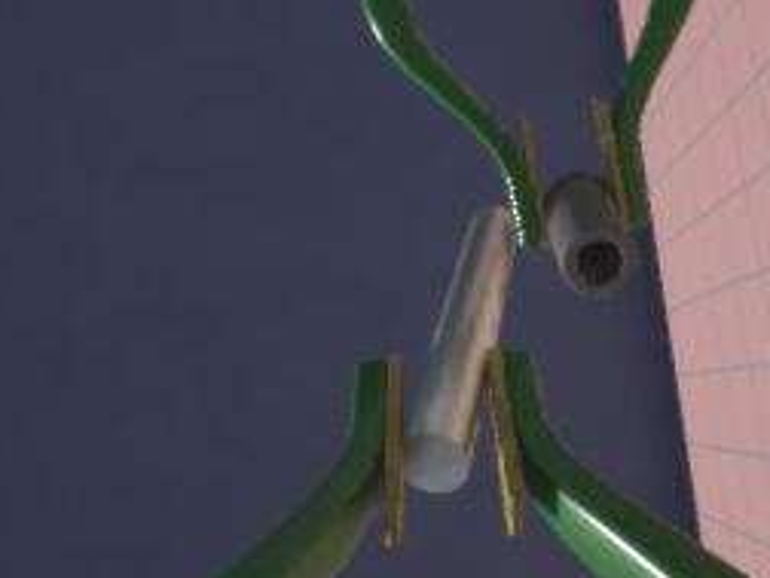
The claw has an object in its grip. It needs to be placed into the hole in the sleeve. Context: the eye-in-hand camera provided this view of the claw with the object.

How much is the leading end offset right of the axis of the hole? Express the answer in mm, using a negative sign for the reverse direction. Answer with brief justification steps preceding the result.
Leading end at [494, 227], hole at [599, 262]
Gap along the axis ≈ 1.2 mm
Pushed straight in, it lands at [494, 225]
Its miss has a component of 89.6 px left
Scale that way ≈ 4.63 px/mm
Offset = 89.6 / 4.63 = 19.4 mm
Answer: -19.4
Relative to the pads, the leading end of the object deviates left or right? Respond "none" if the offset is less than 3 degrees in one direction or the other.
Right
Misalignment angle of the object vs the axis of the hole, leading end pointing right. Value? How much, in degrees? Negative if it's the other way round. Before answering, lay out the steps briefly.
Leading end at [494, 227]
50 mm back along its center line: [456, 373]
If it were straight, that would be at [524, 374]
The difference has a component of 64.6 px left
At about 6.27 px/mm, that's 64.6 / 6.27 = 10.3 mm
Its tail end leans asin(10.3 / 50) = 12° that way, so its leading end points right
Answer: 12
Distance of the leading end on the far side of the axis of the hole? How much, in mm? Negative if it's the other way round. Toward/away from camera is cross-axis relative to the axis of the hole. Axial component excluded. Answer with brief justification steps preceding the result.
Leading end at [494, 227], hole at [599, 262]
Gap along the axis ≈ 1.2 mm
Pushed straight in, it lands at [494, 225]
Its miss has a component of 66.9 px toward the camera
Scale that way ≈ 4.09 px/mm
Offset = 66.9 / 4.09 = 16.4 mm
Answer: -16.4
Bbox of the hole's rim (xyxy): [575, 241, 623, 284]
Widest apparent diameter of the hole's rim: 49 px
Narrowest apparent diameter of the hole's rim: 42 px
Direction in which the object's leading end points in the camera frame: [0.14, -0.32, 0.94]
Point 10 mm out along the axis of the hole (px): [609, 287]
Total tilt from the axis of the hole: 12 degrees
